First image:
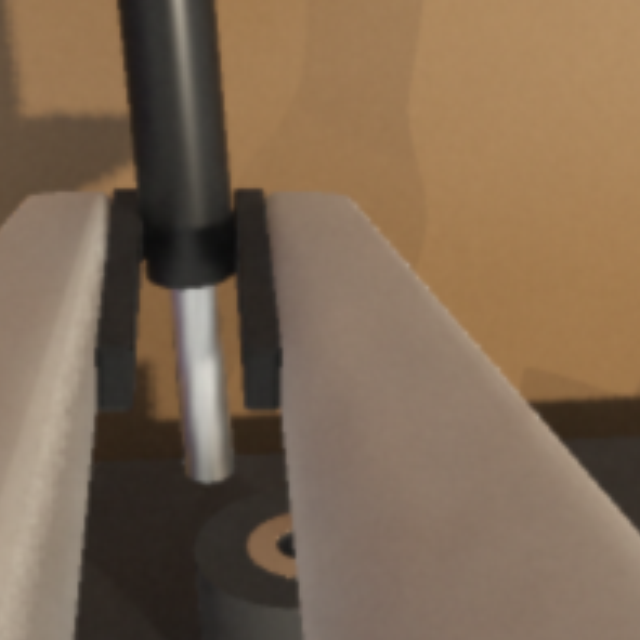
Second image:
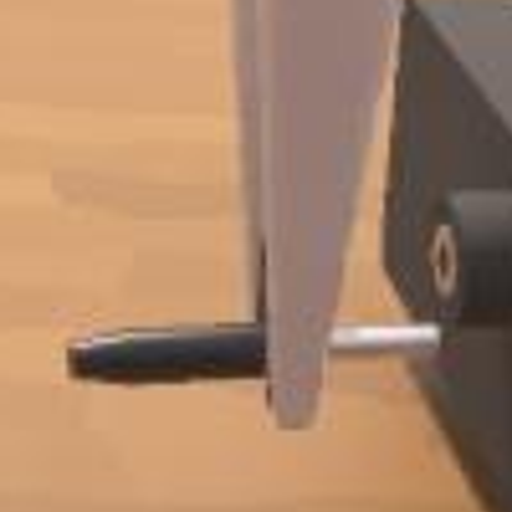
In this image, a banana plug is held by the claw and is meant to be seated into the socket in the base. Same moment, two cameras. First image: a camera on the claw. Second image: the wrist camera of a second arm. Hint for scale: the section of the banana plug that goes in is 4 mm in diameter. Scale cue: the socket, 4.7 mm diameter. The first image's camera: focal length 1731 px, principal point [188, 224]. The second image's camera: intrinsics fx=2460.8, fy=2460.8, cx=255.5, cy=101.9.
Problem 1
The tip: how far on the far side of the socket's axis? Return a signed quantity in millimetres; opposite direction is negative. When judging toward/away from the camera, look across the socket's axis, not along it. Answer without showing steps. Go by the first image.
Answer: 7.6
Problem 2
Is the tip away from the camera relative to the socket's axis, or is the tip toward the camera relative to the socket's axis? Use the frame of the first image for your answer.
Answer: away
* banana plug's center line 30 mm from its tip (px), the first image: [177, 122]
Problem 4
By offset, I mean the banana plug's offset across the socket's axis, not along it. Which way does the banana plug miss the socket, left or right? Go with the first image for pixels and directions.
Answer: left
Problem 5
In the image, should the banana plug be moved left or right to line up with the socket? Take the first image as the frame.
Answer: Right
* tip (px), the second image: [439, 340]
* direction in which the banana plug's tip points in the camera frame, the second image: [0.97, -0.03, 0.23]
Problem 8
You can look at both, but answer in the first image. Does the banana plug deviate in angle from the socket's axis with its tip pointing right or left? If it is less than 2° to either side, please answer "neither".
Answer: neither
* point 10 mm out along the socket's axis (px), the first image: [300, 428]
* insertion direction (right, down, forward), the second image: [0.98, -0.03, 0.22]
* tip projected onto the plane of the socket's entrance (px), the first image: [212, 498]
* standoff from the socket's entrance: 2.2 mm
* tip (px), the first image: [210, 475]
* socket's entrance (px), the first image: [307, 543]
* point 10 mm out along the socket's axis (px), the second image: [369, 265]
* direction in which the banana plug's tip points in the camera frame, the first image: [0.09, 0.92, 0.38]
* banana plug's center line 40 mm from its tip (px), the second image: [128, 357]
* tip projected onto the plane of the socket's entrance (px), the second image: [455, 339]
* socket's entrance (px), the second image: [444, 261]
